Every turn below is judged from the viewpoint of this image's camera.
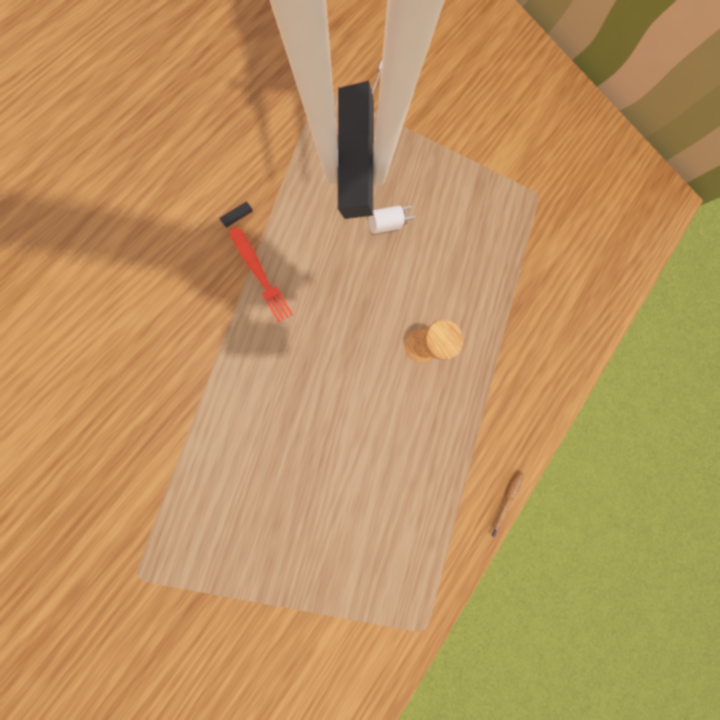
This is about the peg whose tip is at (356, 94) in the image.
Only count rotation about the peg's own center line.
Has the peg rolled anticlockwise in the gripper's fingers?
Yes
